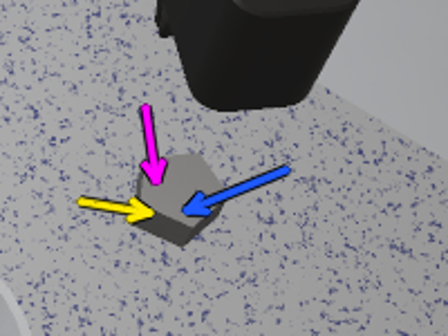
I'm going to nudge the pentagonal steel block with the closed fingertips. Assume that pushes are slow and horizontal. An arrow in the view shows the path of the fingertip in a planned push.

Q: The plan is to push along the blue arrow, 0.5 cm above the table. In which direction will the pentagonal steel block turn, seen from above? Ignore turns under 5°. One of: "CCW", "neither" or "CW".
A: CW
